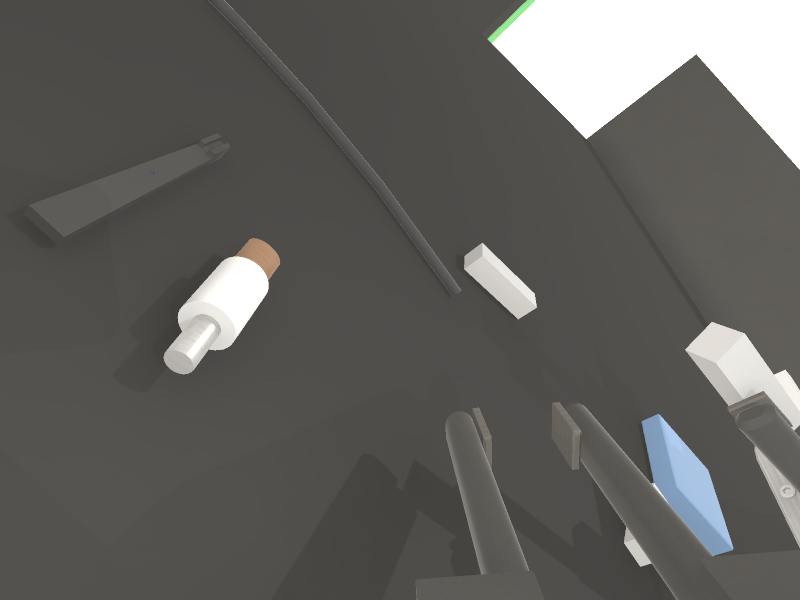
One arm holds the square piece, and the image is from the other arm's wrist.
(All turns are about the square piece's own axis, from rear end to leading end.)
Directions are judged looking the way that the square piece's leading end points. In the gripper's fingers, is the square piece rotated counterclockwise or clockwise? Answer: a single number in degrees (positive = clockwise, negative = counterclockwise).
31
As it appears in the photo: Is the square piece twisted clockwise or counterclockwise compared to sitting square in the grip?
Counterclockwise
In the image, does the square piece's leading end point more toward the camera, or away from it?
Toward
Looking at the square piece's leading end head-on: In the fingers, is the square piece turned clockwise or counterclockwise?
Counterclockwise
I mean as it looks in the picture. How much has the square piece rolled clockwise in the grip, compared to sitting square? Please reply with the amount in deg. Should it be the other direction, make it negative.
-31
